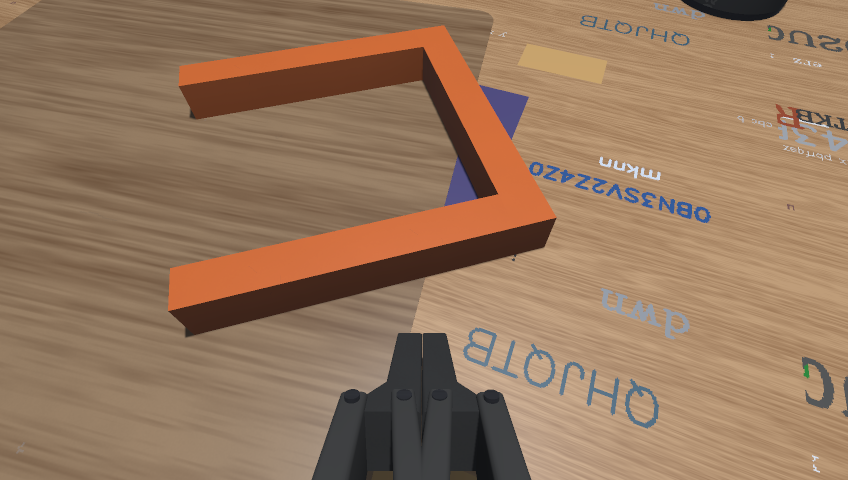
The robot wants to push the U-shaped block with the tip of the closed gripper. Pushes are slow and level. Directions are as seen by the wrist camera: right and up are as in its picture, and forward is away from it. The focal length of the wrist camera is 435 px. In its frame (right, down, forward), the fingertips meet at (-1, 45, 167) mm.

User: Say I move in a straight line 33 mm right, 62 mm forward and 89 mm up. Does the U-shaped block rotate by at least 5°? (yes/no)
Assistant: yes

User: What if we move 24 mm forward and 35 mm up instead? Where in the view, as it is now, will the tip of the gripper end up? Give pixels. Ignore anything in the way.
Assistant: (422, 264)
